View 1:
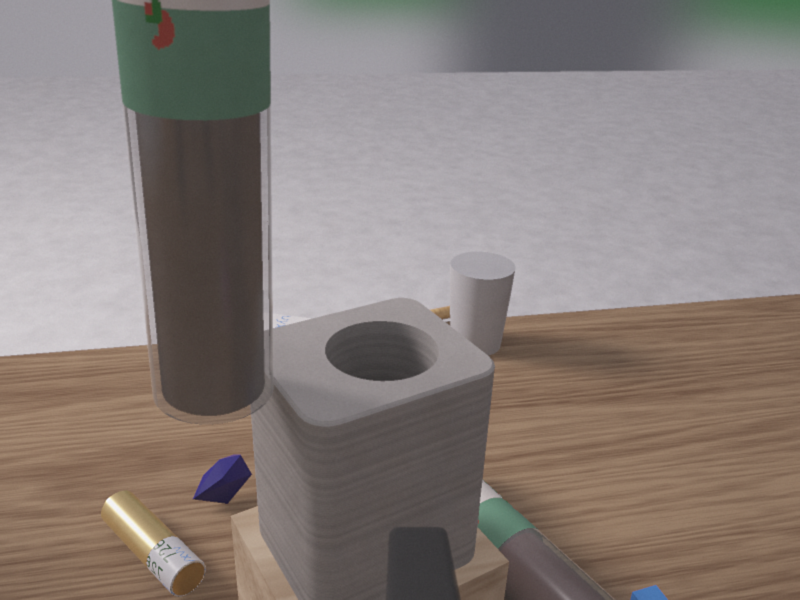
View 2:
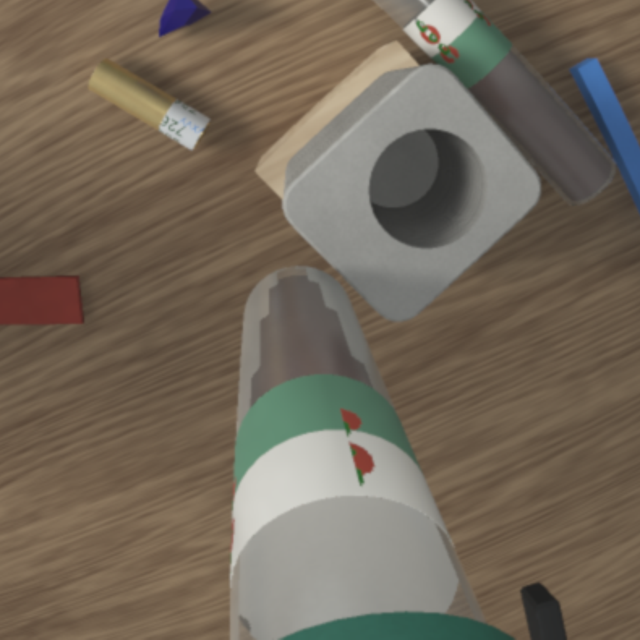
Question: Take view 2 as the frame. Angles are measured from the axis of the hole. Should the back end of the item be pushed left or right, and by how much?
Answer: Left, 2.2°
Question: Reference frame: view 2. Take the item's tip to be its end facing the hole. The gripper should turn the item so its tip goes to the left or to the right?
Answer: So the tip goes to the right.
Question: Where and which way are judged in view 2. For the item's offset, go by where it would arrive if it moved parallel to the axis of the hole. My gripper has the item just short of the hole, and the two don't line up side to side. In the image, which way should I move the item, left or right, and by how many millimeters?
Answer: Right, 33 mm
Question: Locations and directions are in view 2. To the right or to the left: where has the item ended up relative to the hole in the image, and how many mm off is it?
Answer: To the left, 33 mm
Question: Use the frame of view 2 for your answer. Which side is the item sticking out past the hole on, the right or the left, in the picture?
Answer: left
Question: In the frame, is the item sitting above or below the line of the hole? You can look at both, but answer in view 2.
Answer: Below
